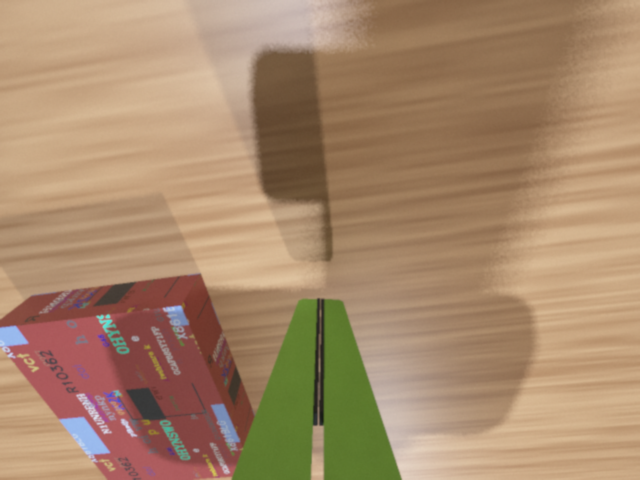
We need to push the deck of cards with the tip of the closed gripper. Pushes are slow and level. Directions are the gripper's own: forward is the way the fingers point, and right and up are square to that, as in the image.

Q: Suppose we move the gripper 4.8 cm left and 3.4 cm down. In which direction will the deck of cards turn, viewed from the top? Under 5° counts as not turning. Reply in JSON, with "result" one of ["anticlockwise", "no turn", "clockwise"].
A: {"result": "no turn"}
